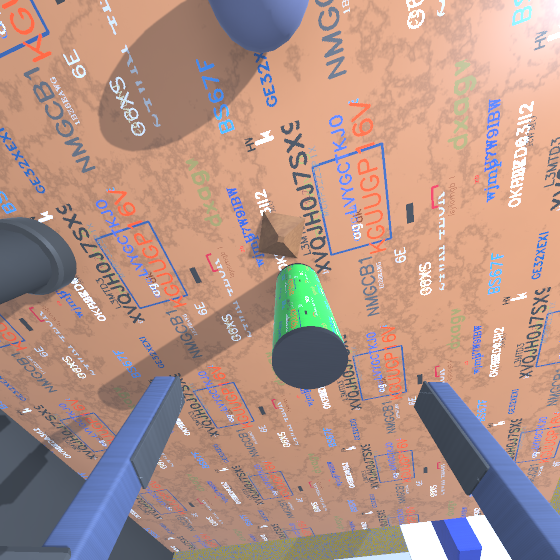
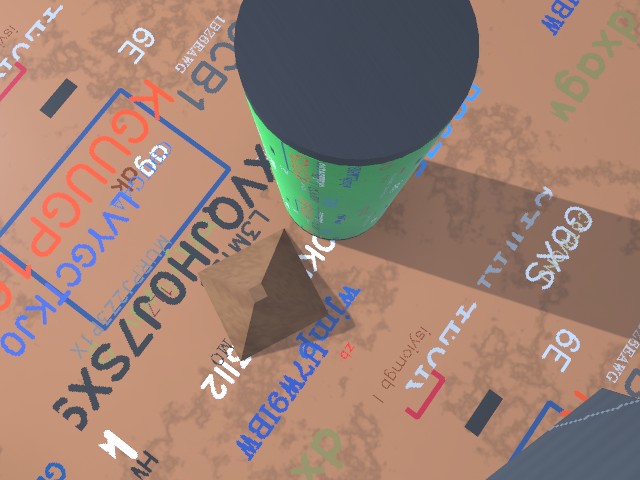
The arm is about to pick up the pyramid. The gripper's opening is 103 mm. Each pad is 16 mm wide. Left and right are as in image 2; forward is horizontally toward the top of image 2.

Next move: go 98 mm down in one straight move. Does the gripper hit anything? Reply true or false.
false
